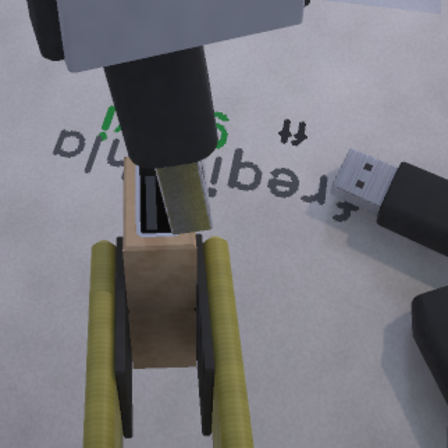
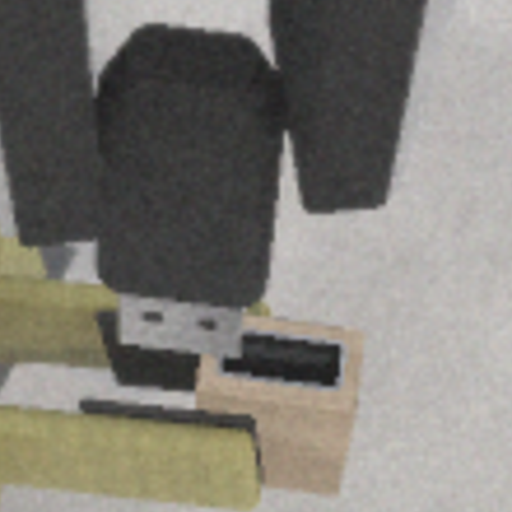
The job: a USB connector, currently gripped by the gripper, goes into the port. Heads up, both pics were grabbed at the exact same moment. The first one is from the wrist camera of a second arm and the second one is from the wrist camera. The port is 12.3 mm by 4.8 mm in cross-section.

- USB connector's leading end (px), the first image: (188, 192)
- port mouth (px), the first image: (157, 197)
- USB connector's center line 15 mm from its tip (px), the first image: (166, 94)
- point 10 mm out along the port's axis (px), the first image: (155, 144)
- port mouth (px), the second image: (281, 358)
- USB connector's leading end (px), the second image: (181, 332)
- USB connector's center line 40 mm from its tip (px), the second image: (191, 69)
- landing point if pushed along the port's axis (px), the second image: (182, 377)
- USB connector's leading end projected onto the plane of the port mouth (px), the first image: (189, 257)
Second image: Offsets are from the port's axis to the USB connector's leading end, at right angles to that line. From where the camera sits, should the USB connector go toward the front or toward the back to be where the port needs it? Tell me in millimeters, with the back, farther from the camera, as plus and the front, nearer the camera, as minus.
+2.8 mm
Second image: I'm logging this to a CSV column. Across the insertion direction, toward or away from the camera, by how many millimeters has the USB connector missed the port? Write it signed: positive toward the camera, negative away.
2.8
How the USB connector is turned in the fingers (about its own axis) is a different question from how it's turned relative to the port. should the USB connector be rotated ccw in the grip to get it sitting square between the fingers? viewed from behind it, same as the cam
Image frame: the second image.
yes
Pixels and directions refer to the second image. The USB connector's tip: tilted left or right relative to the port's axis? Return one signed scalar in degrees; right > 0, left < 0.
-1.0
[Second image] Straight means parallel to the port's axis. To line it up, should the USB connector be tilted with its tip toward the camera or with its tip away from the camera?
Tilt it 8.7° with its tip away from the camera.
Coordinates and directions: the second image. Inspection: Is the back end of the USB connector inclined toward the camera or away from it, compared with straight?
The back end is inclined 8.7° away from the camera.
